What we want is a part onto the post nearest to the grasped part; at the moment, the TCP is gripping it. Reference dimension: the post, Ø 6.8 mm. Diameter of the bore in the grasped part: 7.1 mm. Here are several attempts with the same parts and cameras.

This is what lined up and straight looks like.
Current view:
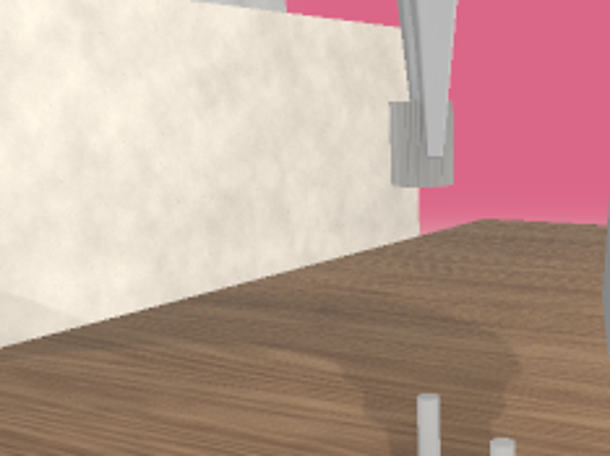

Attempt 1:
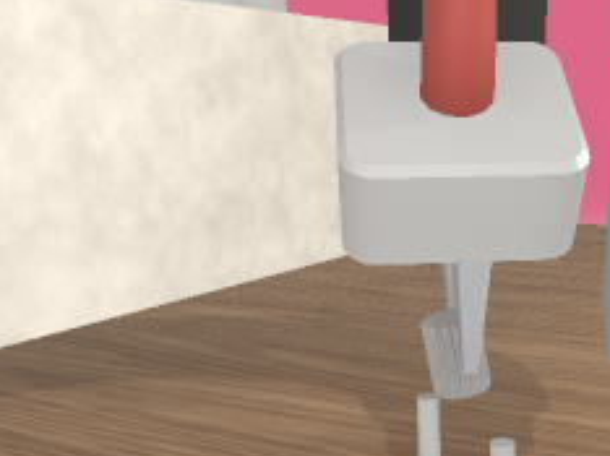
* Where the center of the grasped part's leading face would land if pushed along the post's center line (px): [462, 392]
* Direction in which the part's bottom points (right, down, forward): [0.17, 0.92, 0.36]
